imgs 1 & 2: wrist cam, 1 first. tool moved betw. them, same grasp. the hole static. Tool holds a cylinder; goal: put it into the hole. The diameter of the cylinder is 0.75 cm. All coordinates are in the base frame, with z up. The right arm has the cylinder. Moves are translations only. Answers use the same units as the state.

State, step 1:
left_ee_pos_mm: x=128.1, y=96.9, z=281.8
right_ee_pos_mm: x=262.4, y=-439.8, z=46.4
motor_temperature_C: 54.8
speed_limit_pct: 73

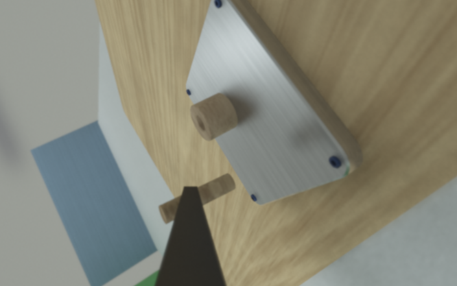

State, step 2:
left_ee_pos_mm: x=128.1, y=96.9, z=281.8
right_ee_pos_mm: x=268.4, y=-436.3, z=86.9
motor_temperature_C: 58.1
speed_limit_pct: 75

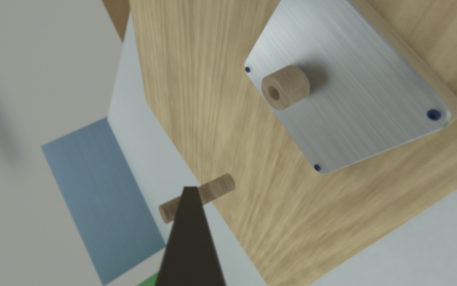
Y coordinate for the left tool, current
96.9 mm
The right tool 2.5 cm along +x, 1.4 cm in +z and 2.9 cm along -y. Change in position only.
x=25.0, y=-29.0, z=14.0
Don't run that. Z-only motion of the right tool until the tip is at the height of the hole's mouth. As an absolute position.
x=268.4, y=-436.3, z=42.5
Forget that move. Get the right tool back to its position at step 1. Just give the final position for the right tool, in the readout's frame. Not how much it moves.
x=262.4, y=-439.8, z=46.4
